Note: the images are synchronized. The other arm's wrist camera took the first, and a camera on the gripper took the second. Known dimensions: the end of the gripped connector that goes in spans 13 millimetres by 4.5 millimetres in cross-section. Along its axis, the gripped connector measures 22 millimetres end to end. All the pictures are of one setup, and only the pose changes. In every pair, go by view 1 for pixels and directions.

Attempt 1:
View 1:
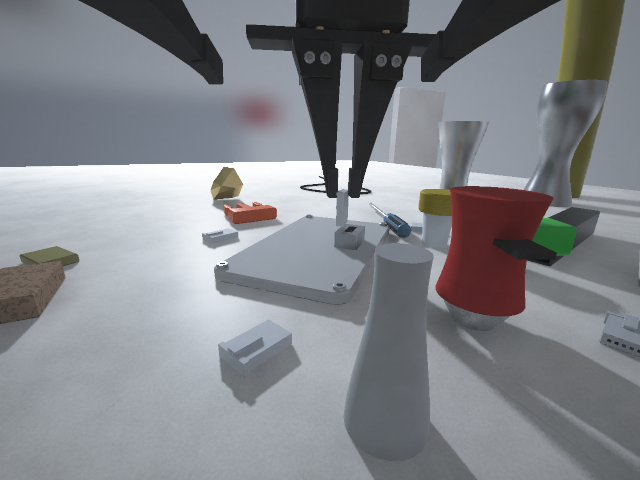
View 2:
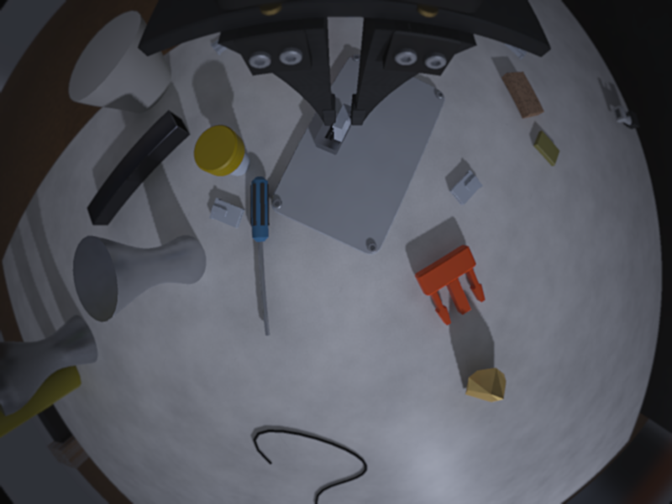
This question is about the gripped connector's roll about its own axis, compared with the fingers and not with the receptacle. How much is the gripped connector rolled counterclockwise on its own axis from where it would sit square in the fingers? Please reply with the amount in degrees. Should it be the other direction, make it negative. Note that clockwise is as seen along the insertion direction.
-24

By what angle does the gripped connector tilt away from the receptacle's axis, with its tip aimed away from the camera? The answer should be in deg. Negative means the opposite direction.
0

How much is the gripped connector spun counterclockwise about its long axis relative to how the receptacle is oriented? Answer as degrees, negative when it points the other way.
2
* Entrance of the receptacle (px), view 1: (350, 229)
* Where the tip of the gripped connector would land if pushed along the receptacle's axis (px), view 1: (341, 228)

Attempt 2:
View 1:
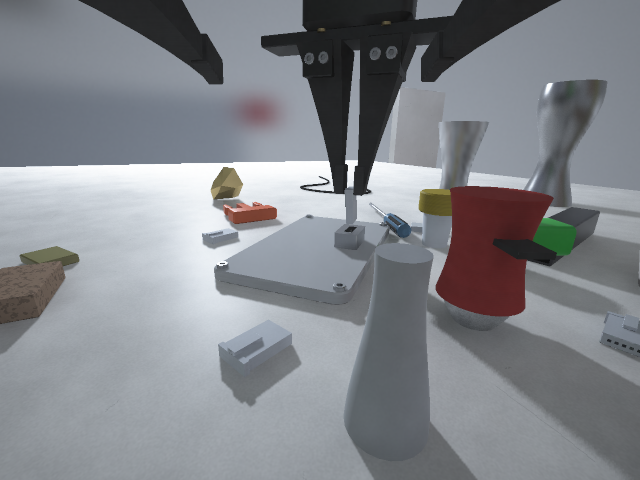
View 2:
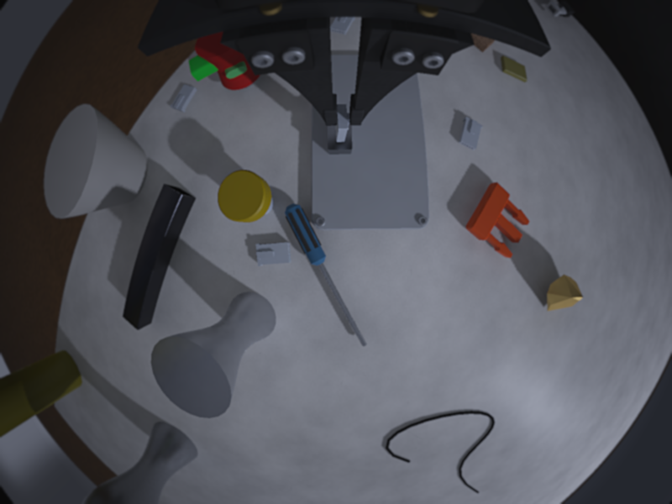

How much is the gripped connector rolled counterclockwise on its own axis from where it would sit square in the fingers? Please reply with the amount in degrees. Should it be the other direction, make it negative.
3

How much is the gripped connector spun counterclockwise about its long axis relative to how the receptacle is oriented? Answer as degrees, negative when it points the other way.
3
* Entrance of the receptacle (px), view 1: (350, 229)
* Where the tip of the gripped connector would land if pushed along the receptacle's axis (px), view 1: (351, 228)

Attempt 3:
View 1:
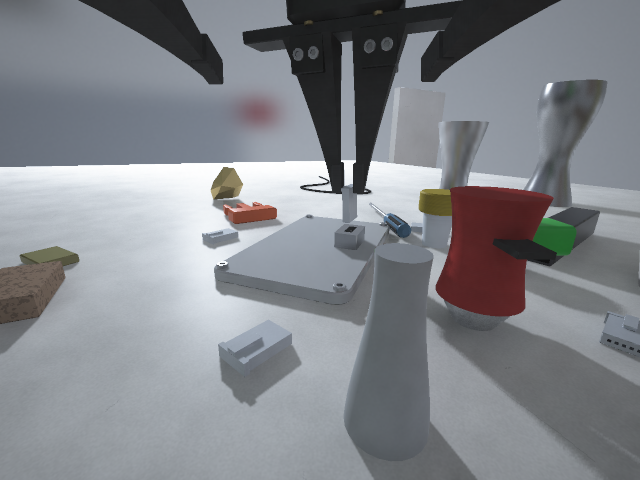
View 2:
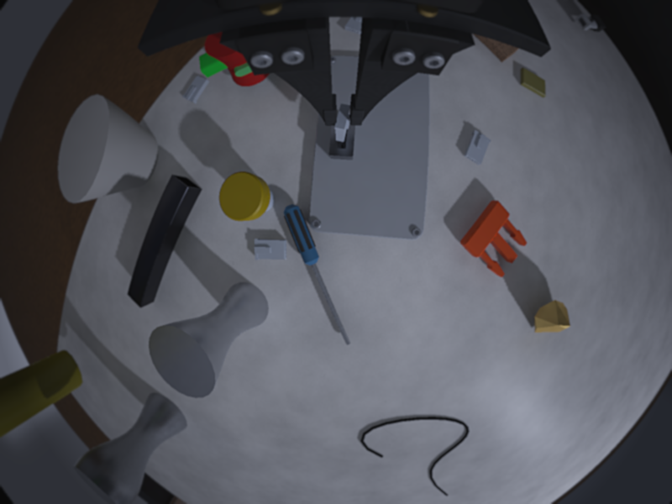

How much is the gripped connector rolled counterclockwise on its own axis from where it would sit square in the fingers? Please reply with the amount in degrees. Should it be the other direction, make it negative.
-13

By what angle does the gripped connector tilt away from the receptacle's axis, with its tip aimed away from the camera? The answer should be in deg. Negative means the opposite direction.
3

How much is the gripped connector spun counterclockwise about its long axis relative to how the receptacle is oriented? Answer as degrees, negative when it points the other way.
-8
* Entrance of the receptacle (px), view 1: (350, 229)
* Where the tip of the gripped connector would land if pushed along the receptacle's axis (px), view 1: (349, 230)

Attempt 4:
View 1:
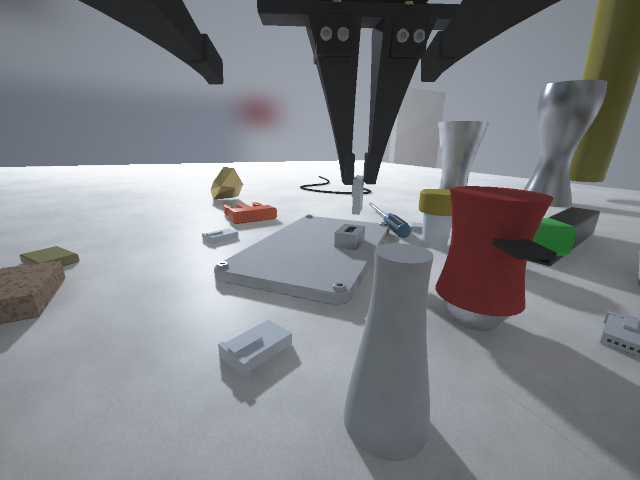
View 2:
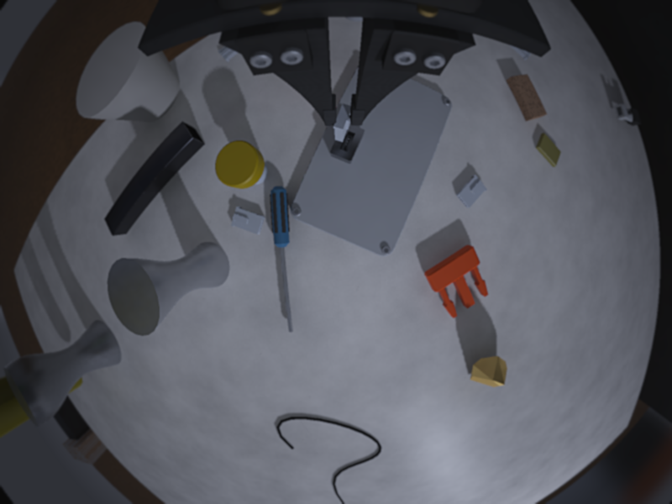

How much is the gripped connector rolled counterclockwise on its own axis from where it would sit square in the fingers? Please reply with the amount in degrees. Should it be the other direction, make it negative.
-19

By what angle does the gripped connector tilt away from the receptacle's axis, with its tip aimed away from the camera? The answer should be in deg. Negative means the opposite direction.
4

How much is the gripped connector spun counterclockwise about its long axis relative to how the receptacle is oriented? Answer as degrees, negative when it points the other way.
5
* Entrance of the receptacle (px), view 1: (350, 229)
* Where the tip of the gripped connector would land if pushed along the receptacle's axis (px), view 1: (356, 230)

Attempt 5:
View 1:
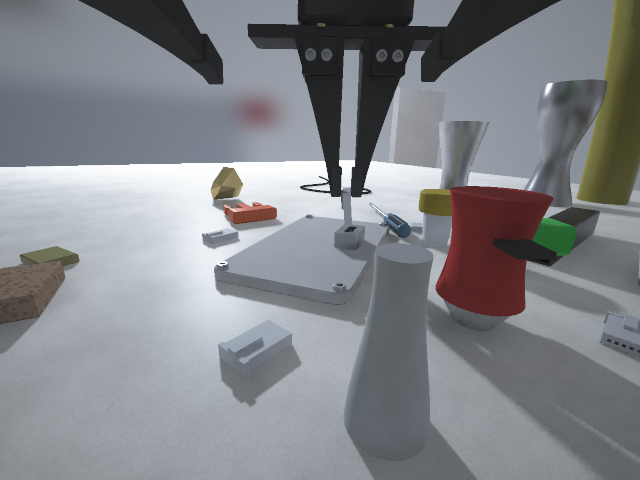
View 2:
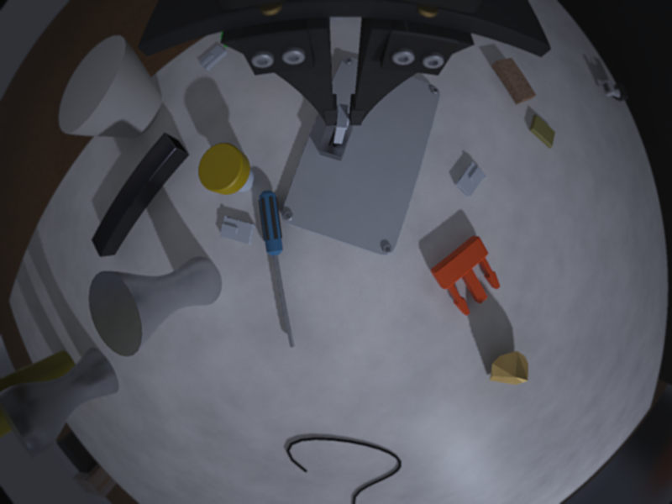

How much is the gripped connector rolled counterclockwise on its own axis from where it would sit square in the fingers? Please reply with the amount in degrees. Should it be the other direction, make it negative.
-4

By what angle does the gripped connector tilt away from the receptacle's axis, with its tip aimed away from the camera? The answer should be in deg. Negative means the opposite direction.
5

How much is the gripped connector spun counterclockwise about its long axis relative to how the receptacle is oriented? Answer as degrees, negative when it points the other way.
15
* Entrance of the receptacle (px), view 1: (350, 229)
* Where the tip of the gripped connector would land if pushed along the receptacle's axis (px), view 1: (348, 229)
